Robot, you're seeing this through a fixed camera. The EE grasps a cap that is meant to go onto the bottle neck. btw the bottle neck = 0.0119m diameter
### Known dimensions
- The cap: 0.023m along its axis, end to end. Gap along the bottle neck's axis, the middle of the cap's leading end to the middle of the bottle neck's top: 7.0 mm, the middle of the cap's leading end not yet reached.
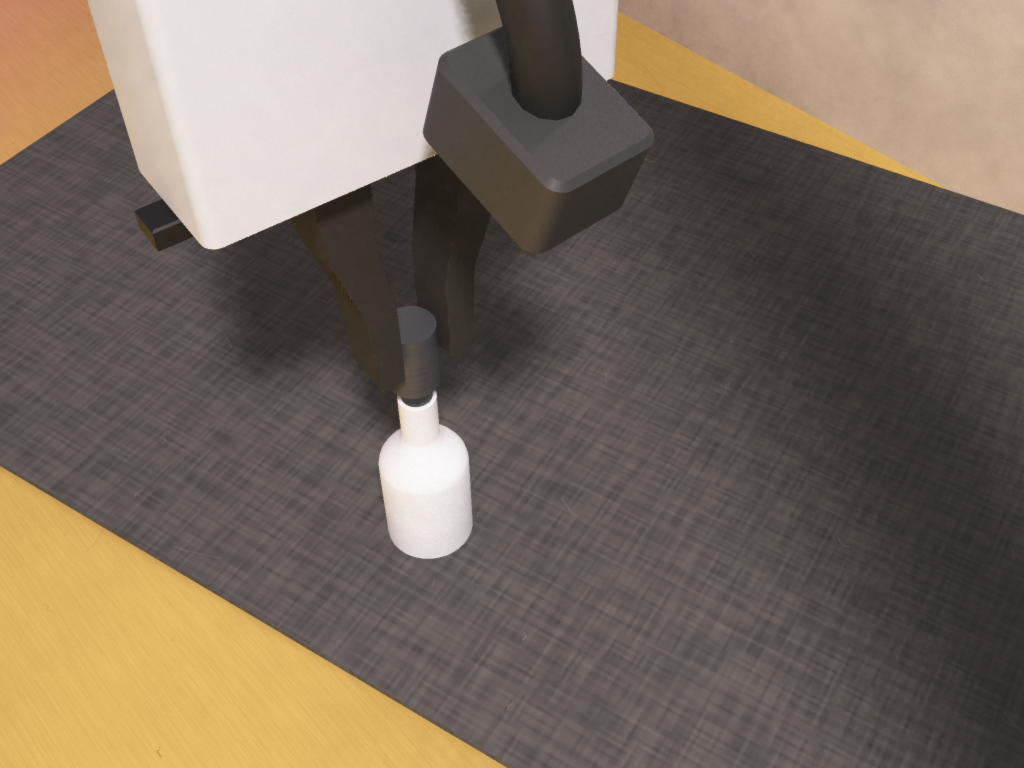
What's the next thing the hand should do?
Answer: It's lined up and straight, so slide it straight on.
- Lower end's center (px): x=414, y=380
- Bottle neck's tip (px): x=416, y=395
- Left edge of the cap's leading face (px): x=388, y=382
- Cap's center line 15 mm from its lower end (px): x=410, y=344
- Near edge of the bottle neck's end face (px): x=418, y=409
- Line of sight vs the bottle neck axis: 42°
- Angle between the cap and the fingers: 1°
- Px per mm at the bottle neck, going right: 3.3
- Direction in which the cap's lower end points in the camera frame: [0.00, 0.68, 0.73]
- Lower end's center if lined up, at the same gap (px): x=415, y=379
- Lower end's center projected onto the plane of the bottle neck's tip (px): x=415, y=396
